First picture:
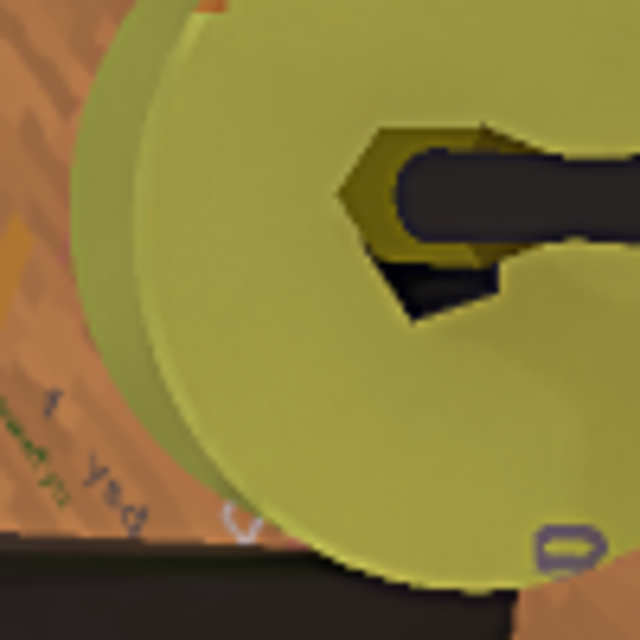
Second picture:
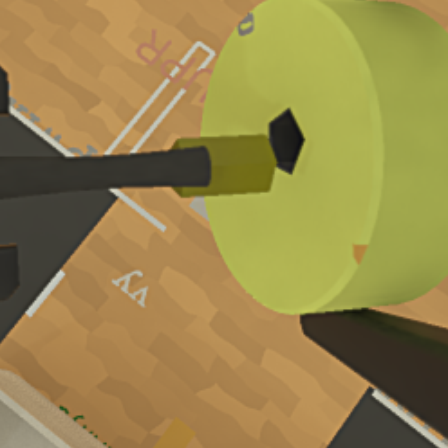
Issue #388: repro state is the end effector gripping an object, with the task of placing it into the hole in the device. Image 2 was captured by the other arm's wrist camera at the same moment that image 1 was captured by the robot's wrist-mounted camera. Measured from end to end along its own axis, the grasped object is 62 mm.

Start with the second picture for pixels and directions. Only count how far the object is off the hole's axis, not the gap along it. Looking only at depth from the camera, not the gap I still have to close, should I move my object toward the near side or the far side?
Toward the far side.
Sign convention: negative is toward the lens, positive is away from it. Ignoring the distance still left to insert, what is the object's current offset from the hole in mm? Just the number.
-5.9
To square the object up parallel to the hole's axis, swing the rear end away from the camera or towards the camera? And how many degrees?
Towards, 8.2°
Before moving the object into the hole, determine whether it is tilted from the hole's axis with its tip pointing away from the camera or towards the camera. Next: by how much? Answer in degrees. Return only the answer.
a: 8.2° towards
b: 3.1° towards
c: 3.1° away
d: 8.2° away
a
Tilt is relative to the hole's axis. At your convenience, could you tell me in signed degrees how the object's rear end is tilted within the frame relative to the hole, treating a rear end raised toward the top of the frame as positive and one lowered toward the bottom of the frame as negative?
-2.4°
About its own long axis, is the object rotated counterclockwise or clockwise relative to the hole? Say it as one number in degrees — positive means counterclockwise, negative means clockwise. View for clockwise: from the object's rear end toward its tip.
0.2
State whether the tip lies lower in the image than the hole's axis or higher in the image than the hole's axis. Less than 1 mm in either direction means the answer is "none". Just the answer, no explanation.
Lower
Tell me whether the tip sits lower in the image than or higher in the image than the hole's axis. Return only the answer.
Lower
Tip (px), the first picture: (393, 194)
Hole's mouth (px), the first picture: (438, 244)
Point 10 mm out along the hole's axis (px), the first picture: (502, 255)
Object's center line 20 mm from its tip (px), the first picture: (583, 199)
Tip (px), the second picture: (264, 163)
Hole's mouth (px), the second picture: (284, 141)
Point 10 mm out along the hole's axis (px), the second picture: (222, 141)
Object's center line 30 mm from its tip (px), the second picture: (38, 176)
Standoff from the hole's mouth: 6.9 mm
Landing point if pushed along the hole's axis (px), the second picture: (308, 162)
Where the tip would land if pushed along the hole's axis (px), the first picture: (353, 190)
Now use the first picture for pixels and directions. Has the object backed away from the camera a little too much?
No
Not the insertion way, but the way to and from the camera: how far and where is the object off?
6.0 mm too close to the camera
